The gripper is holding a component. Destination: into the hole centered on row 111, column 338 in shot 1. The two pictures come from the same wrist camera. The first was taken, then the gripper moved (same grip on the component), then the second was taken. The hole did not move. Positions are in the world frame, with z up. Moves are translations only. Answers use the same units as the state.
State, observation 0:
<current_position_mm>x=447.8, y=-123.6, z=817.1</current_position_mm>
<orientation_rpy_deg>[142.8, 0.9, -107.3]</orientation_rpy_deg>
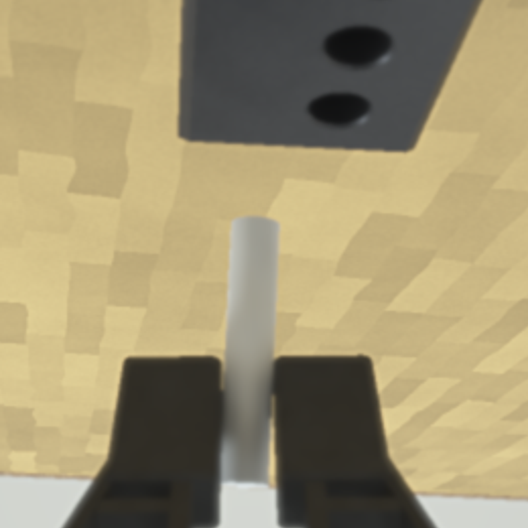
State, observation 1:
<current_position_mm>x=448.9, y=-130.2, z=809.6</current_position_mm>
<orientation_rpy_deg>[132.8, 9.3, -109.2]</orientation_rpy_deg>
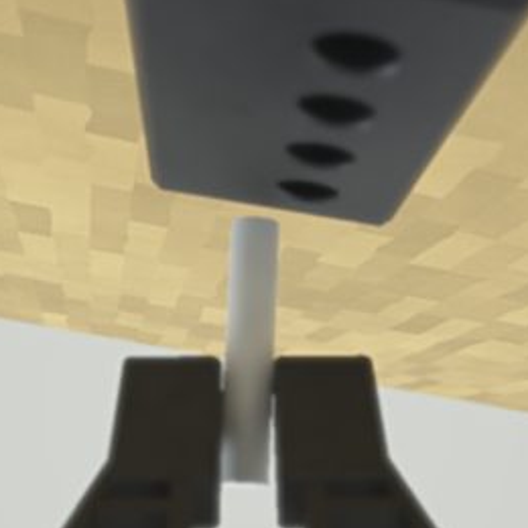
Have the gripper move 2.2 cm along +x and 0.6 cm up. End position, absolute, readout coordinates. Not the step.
x=470.9, y=-130.2, z=815.6
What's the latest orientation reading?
[132.8, 9.3, -109.2]
